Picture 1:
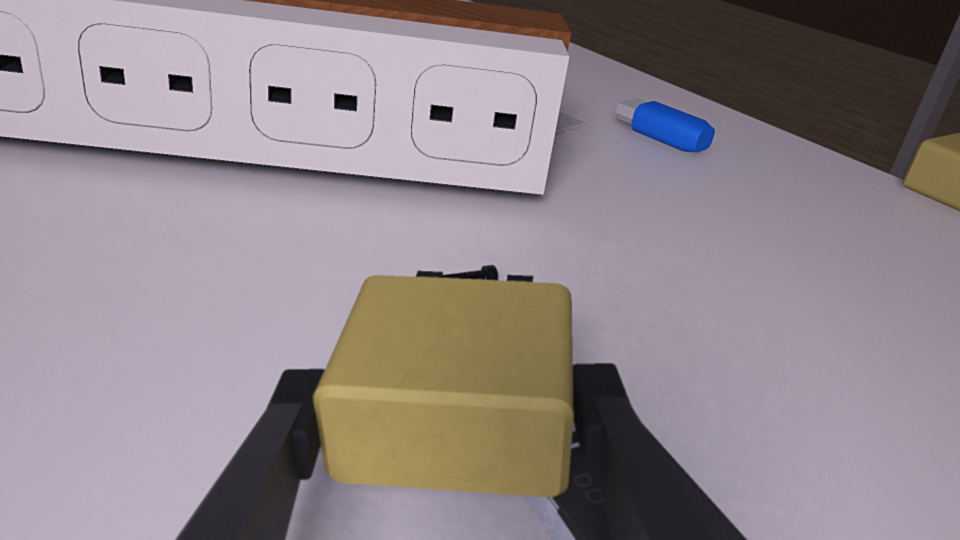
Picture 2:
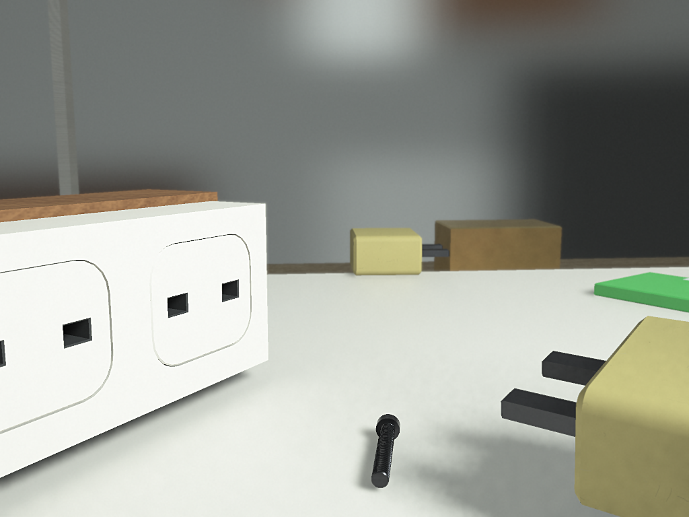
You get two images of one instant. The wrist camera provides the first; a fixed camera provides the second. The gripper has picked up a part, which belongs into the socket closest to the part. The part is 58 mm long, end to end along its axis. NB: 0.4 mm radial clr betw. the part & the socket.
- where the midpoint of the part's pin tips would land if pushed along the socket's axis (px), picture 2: (207, 328)
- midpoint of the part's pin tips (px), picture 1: (475, 279)
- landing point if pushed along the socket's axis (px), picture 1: (471, 142)
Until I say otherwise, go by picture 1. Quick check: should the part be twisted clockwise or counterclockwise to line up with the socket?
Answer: clockwise
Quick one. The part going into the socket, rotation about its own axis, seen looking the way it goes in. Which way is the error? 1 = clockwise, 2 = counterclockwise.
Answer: 2
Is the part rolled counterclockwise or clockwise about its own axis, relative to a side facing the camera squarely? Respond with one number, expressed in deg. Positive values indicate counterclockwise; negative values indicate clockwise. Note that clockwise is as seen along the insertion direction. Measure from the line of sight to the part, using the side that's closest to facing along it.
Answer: 10
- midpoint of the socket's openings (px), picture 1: (473, 117)
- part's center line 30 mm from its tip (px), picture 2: (674, 414)
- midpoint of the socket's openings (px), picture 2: (205, 297)
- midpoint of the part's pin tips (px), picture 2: (527, 381)
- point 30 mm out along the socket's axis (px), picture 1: (474, 150)
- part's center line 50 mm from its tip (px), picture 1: (447, 417)
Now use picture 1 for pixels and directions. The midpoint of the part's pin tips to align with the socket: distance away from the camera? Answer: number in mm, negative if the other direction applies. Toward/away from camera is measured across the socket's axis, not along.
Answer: -9
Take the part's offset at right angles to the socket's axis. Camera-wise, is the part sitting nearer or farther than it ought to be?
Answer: farther
